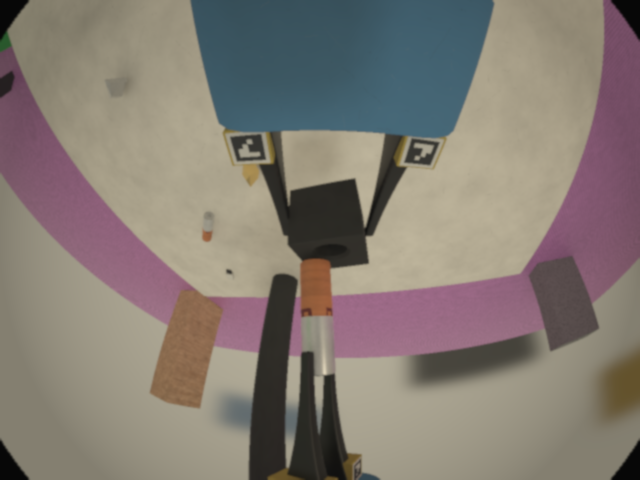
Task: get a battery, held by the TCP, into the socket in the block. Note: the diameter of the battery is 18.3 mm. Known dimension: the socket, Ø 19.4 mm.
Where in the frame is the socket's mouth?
(330, 252)
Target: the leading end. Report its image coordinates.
(315, 263)
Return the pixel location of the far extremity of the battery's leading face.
(315, 268)
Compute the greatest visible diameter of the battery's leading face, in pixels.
30
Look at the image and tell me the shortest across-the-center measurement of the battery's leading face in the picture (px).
10
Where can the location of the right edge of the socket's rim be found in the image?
(347, 252)
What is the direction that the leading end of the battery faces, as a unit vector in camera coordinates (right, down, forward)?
[-0.04, -0.91, 0.42]
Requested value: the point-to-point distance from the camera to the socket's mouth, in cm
13.9 cm
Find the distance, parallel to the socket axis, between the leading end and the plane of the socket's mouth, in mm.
4.6 mm
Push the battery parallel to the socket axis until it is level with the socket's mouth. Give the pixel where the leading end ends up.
(314, 256)
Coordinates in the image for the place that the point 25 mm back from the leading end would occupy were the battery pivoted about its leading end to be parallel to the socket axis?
(315, 304)
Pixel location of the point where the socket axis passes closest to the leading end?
(331, 259)
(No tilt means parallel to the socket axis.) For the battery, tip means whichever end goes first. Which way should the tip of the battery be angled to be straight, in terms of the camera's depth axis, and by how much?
Away from the camera, 3°
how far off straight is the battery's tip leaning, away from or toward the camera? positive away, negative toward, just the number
-3°
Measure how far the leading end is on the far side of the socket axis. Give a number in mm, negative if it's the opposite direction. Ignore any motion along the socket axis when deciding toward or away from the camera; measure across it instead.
+5.4
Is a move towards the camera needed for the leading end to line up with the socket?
Yes
